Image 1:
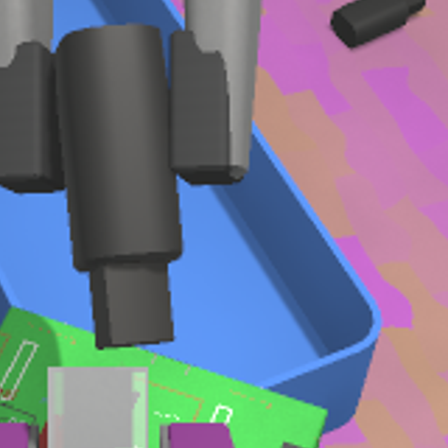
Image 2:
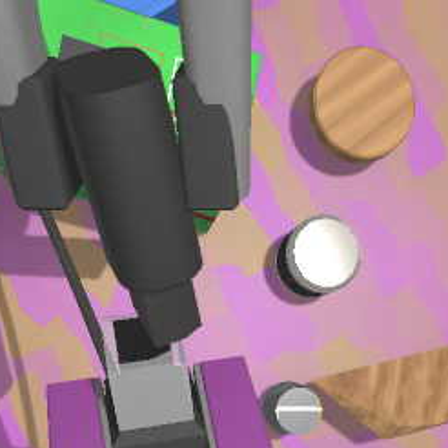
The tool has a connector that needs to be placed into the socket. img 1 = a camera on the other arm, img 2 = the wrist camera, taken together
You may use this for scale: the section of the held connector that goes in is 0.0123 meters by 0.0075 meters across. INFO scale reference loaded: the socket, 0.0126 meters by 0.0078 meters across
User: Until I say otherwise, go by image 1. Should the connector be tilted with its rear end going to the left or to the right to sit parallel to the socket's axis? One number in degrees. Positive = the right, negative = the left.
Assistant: 5.6
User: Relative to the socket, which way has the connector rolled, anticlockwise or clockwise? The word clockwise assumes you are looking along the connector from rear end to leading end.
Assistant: anticlockwise
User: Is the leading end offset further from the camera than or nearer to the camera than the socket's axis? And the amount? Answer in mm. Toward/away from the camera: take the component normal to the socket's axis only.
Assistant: nearer, 0.6 mm
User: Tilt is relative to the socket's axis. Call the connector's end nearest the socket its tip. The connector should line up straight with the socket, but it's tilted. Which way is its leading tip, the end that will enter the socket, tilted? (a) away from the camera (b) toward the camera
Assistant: a
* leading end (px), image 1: [135, 345]
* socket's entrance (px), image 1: [99, 369]
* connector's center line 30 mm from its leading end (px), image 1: [110, 83]
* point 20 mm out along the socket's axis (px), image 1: [98, 196]
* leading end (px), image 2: [168, 319]
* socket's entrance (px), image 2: [141, 338]
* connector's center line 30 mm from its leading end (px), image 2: [115, 109]
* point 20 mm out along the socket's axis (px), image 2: [119, 206]
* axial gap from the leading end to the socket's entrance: 2.7 mm
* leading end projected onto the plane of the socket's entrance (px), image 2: [171, 336]
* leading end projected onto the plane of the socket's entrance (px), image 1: [135, 369]
